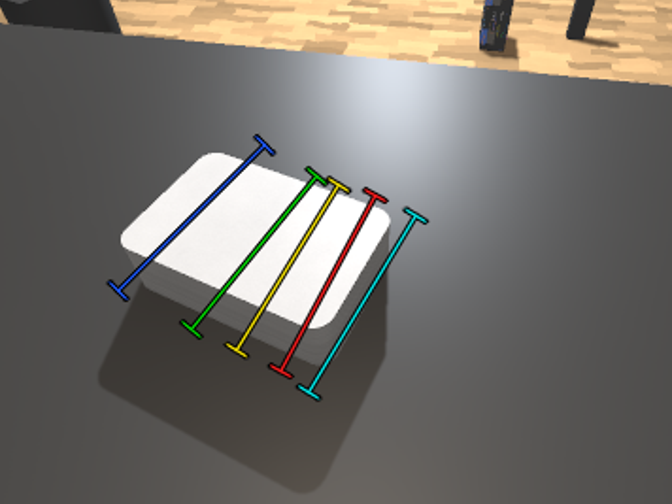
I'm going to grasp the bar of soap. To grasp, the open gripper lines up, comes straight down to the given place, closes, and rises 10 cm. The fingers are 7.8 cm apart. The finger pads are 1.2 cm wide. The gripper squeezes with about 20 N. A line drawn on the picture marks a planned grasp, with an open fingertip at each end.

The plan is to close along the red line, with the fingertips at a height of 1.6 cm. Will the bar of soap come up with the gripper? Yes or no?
Yes
